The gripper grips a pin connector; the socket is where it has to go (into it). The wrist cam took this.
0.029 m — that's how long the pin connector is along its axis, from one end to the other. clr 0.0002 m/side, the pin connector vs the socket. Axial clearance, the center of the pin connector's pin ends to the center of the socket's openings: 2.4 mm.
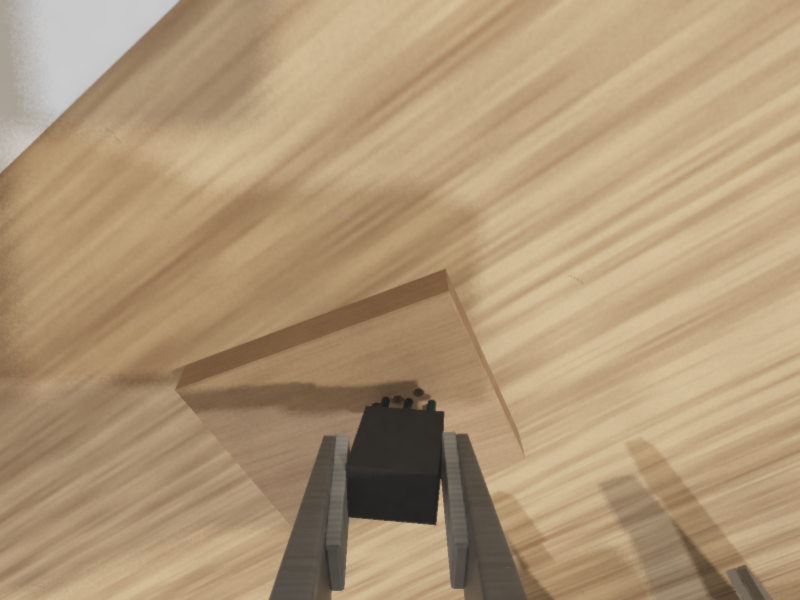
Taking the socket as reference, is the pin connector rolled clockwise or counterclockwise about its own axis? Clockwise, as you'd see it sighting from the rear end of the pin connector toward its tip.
Clockwise
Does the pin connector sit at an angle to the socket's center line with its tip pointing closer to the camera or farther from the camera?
Farther
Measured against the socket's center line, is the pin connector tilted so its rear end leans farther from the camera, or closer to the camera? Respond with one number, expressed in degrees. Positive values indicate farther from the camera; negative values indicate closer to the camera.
-13.5
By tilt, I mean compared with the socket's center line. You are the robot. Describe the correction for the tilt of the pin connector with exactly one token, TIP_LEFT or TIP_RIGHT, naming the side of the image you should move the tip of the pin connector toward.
TIP_LEFT
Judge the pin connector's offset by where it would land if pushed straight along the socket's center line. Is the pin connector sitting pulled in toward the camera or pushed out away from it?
Pulled in toward the camera, 1.1 mm.
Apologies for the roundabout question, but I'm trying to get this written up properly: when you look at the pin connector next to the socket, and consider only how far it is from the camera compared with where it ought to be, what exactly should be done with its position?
Move it farther from the camera
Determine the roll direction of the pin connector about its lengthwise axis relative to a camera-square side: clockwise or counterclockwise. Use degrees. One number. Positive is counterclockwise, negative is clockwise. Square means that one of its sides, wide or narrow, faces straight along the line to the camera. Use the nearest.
9.5
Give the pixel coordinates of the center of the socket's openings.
(402, 408)
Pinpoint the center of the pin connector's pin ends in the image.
(408, 412)
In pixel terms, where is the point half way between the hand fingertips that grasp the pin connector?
(396, 453)
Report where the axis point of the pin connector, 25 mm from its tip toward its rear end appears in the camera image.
(393, 483)
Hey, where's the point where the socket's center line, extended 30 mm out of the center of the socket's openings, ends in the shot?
(405, 523)
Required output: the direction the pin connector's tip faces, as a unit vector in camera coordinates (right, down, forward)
[0.12, -0.35, 0.93]
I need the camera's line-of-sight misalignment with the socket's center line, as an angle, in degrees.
43.8°
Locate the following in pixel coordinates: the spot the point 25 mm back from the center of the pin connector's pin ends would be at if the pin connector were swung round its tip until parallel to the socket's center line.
(412, 507)
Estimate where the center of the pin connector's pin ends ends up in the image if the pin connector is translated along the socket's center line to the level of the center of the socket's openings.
(408, 404)
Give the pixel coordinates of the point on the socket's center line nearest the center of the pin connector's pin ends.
(402, 415)
